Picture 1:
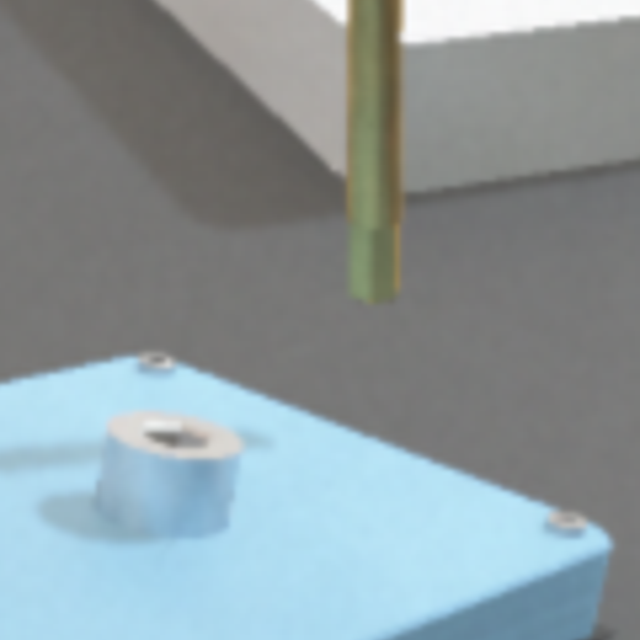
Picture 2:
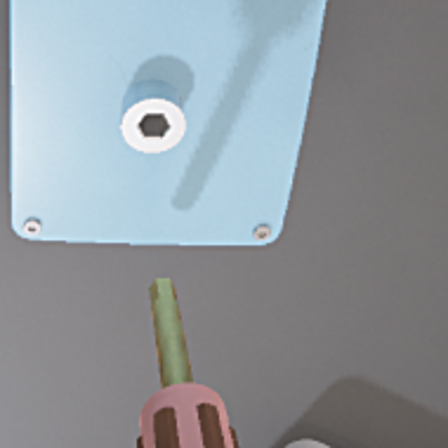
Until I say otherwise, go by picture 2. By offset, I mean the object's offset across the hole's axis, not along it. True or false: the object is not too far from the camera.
False

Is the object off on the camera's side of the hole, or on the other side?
the other side

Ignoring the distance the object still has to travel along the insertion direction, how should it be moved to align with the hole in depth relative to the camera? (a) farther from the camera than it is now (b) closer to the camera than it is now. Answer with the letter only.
b

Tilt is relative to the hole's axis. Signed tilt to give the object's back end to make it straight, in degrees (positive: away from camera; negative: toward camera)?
+16°

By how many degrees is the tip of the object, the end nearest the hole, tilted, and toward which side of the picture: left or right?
3° to the left

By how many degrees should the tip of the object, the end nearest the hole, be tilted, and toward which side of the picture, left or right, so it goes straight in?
3° to the right
